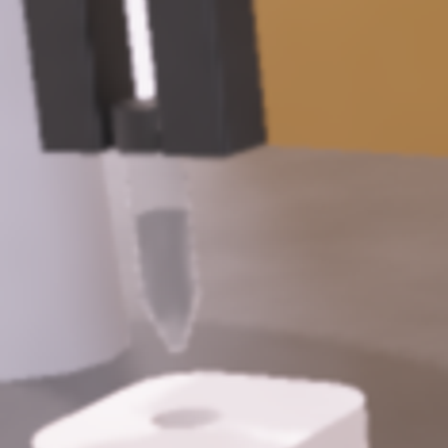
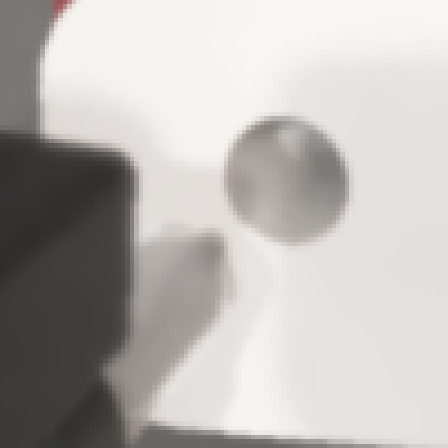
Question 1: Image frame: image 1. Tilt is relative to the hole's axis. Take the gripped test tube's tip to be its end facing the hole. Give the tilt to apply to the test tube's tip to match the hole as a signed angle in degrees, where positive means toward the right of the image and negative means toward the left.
-2°

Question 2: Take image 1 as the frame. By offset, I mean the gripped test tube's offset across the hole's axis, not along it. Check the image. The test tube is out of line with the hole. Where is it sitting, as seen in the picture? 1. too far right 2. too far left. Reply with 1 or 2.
2

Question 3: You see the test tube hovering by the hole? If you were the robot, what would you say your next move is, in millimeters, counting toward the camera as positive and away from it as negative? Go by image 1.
-3.0 mm

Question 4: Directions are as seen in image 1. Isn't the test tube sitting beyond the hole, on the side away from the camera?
No
